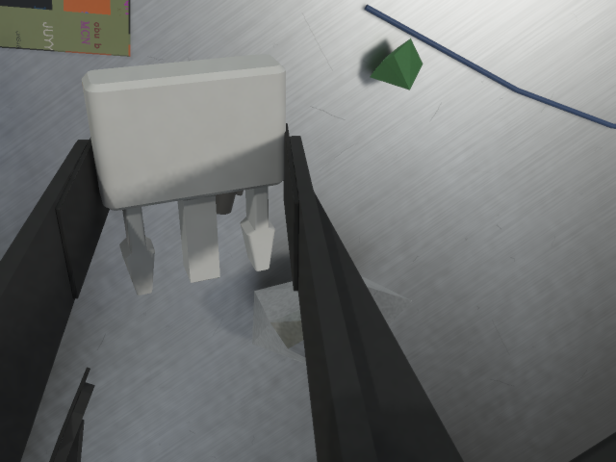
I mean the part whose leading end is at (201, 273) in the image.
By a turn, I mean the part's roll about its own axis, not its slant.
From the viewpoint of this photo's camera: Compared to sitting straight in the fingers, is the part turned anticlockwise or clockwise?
anticlockwise

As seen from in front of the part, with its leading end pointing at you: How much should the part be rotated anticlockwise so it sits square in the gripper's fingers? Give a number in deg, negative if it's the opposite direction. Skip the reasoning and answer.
+17

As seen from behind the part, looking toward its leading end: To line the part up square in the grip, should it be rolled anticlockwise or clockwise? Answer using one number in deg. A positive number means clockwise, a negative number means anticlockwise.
+17
